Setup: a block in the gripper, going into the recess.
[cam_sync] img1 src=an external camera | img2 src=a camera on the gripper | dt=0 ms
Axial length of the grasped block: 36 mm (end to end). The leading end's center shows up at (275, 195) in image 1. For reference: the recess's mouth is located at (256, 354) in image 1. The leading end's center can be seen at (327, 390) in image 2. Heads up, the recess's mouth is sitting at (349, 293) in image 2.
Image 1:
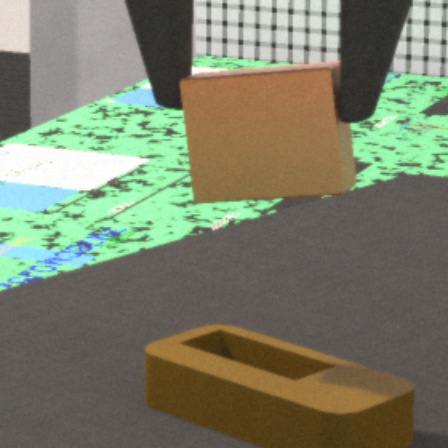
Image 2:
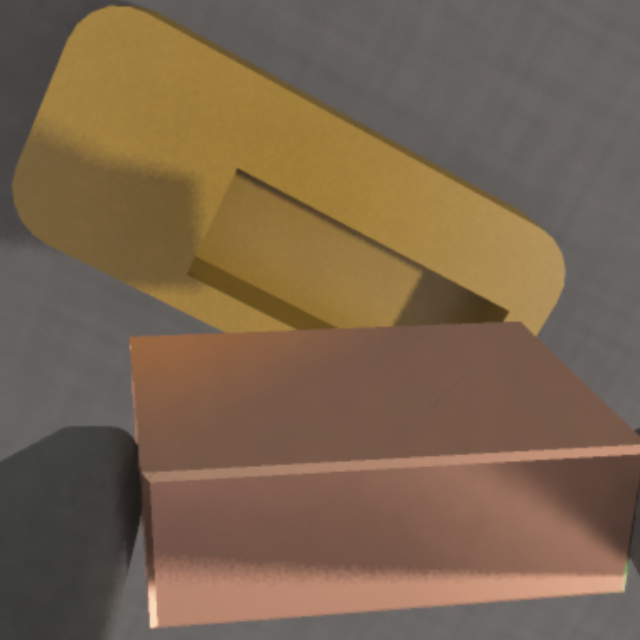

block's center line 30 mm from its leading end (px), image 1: (264, 91)
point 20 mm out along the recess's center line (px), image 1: (257, 288)
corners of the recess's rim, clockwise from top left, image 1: (178, 342), (219, 329), (336, 365), (295, 380)
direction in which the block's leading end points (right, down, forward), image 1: [0.11, 0.99, 0.13]
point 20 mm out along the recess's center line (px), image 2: (357, 326)
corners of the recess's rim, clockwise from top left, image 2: (237, 167), (509, 311), (452, 408), (186, 274)
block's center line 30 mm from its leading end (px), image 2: (384, 507)
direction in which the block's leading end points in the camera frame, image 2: [-0.16, -0.45, 0.88]
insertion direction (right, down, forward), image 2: [-0.02, -0.40, 0.92]
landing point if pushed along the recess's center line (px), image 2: (316, 295)
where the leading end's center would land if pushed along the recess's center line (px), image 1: (273, 355)
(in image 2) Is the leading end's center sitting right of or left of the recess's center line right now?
left
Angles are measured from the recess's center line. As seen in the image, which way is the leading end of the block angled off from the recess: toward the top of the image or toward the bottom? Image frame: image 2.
top
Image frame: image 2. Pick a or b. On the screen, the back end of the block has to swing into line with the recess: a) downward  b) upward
b
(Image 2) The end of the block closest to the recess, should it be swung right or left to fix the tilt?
It should be swung right.
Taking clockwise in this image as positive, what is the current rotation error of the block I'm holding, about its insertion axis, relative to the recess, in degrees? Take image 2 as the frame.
-27°
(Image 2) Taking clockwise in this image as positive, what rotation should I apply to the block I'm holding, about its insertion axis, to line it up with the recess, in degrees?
+27°
